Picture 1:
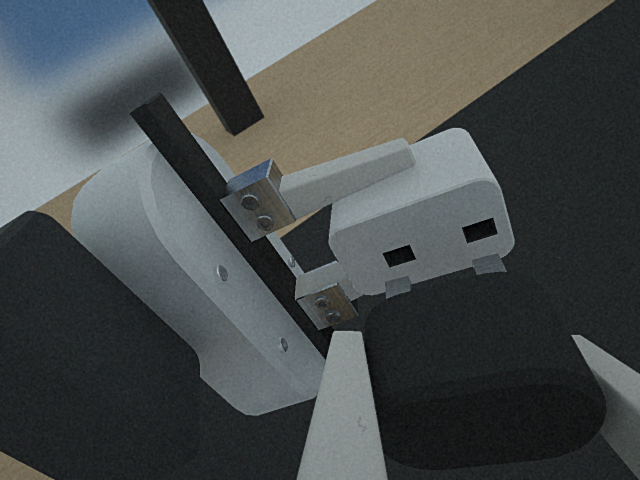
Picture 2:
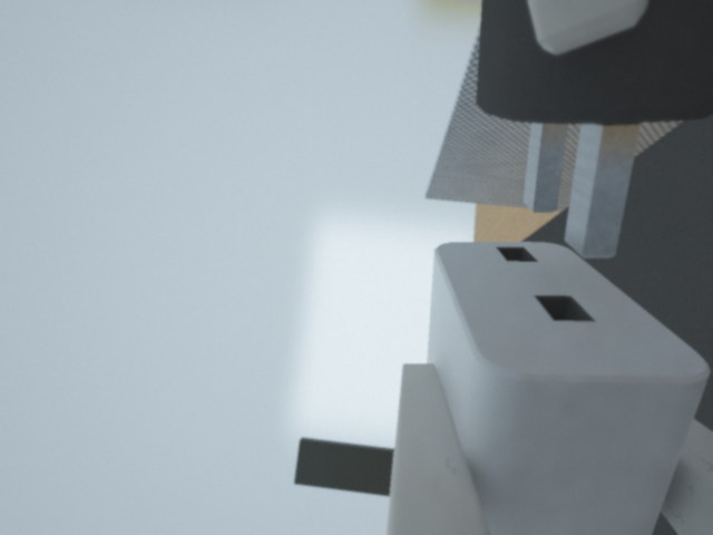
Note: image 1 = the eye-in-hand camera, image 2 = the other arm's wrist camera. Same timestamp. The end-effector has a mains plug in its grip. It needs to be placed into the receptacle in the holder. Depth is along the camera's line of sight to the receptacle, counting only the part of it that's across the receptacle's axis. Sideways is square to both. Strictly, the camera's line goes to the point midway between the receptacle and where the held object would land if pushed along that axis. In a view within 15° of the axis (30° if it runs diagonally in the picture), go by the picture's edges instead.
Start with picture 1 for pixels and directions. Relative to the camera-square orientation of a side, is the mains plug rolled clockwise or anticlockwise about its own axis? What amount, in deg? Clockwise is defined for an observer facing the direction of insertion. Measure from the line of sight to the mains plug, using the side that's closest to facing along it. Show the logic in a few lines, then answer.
Across its leading end, its midline runs from (387, 285) to (498, 258)
Square to the camera, that would run from (386, 283) to (499, 260)
So it's rolled about 3° anticlockwise
Answer: 3° anticlockwise
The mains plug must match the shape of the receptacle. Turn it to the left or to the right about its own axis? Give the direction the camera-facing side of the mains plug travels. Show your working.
Across its leading end, its midline runs from (387, 285) to (498, 258)
Matched to the receptacle, that would run from (388, 288) to (498, 255)
So it's rolled about 3° to the right
Answer: Left
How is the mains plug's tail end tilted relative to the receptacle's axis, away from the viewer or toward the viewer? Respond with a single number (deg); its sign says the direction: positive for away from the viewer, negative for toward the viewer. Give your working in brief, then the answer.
Leading end at (440, 272)
30 mm back along its center line: (465, 371)
If it were straight, that would be at (466, 374)
The difference has a component of 3.5 px toward the viewer
At about 3.14 px/mm, that's 3.5 / 3.14 = 1.1 mm
Its tail end leans asin(1.1 / 30) = 2° that way, so its leading end points away from the viewer
Answer: -2
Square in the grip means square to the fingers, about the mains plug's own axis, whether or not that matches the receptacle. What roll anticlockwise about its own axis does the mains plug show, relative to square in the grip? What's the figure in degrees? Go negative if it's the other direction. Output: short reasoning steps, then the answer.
Across its leading end, its midline runs from (387, 285) to (498, 258)
Square in the fingers, that would run from (384, 268) to (497, 276)
So it's rolled about 23° anticlockwise
Answer: 23
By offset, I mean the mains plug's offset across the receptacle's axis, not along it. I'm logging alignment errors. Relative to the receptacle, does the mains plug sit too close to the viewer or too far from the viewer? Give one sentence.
It sits too far from the viewer.
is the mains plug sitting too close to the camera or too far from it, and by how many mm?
too far from the camera, 1.9 mm
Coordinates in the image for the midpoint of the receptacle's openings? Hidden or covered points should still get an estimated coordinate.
(438, 244)
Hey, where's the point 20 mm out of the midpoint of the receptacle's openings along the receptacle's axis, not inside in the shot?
(452, 296)
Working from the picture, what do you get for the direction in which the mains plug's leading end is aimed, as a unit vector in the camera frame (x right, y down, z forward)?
[0.09, -0.57, 0.82]
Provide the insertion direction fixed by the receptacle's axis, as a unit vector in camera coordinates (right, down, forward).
[0.08, -0.60, 0.80]
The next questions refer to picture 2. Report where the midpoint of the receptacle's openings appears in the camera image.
(536, 277)
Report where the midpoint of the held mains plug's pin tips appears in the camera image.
(559, 226)
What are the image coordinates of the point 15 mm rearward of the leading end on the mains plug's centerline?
(573, 126)
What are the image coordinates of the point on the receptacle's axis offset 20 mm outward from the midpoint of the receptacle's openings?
(556, 154)
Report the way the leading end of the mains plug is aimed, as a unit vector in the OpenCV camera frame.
[0.04, 0.93, 0.38]
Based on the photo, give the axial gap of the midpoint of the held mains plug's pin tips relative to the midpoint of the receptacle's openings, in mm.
9.1
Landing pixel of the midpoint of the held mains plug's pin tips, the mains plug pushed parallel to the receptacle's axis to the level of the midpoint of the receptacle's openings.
(550, 280)
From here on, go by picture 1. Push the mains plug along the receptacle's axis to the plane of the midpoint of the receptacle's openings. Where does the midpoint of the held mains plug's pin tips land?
(435, 250)
